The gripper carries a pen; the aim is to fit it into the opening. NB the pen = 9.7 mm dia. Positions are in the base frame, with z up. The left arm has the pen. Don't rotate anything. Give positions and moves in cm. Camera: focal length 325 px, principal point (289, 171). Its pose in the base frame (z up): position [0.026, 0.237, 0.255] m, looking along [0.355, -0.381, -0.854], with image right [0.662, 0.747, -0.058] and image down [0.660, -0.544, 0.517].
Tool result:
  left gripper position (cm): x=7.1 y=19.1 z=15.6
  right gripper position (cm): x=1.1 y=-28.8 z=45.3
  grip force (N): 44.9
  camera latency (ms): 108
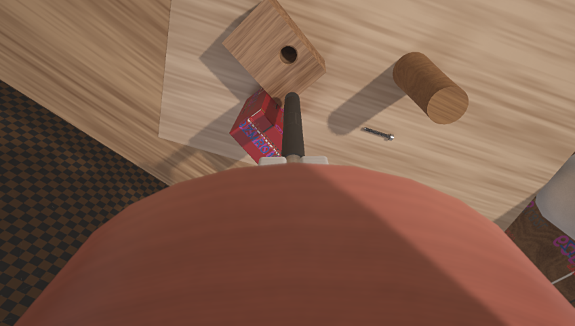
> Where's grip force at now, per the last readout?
44.9 N

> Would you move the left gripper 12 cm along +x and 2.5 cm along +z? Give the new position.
x=19.1 y=19.1 z=18.1

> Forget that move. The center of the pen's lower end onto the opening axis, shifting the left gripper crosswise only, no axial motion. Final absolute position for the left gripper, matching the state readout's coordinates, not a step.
x=5.1 y=20.4 z=15.6
